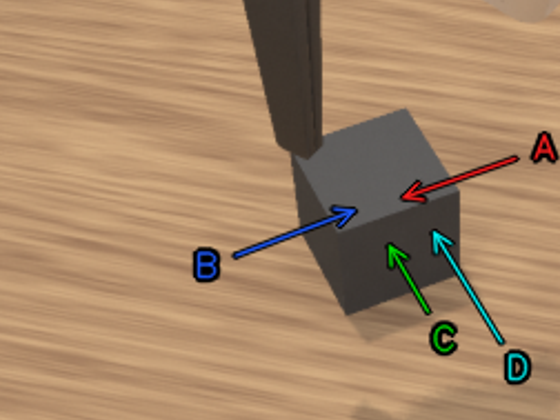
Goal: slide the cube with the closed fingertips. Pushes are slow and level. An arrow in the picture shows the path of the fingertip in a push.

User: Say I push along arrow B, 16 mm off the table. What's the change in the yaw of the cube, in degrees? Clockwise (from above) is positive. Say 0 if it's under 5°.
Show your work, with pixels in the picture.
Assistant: The push goes from (235, 255) to (353, 211).
In the picture, it goes mostly right.
The center of mass is at (376, 211). Projected to the push's height, it's at (376, 218).
The push's line passes above the center of mass.
Pushing right, above the center of mass, turns it clockwise.
Answer: 12
